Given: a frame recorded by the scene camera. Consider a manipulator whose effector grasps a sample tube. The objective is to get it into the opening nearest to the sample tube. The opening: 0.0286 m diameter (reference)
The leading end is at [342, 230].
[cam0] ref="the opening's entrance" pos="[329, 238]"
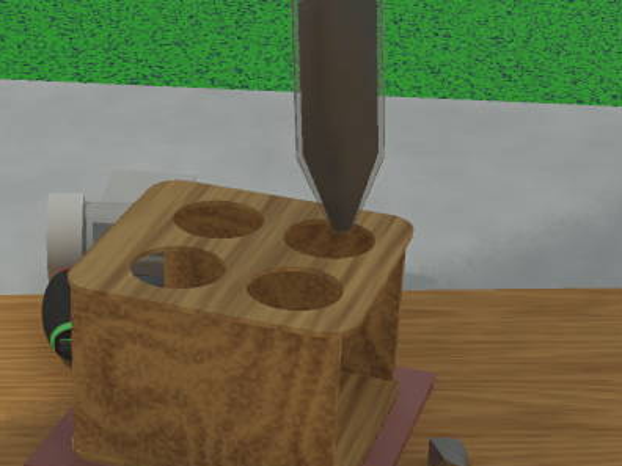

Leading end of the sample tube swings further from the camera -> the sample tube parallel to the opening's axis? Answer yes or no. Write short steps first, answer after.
If it were straight, the sample tube would be seen about 65° from end-on
It's seen about 68° from end-on
Its tail end leans 68 - 65 = 3° further from the camera, so its leading end points nearer to the camera
Answer: Yes

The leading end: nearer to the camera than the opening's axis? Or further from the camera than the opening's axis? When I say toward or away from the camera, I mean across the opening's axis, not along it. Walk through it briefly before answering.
Leading end at [342, 230], opening at [329, 238]
Gap along the axis ≈ 0.5 mm
Pushed straight in, it lands at [342, 231]
Its miss has a component of 7.5 px further from the camera
Scale that way ≈ 1.38 px/mm
Offset = 7.5 / 1.38 = 5.4 mm
Answer: Further

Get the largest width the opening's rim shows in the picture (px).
92 px

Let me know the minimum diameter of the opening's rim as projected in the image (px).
39 px

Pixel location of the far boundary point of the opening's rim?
[330, 218]

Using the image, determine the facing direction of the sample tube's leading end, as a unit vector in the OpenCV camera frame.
[0.04, 0.89, 0.45]

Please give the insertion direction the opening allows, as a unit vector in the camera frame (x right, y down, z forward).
[-0.04, 0.86, 0.50]

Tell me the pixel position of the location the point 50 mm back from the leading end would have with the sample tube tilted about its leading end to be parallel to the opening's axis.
[352, 77]
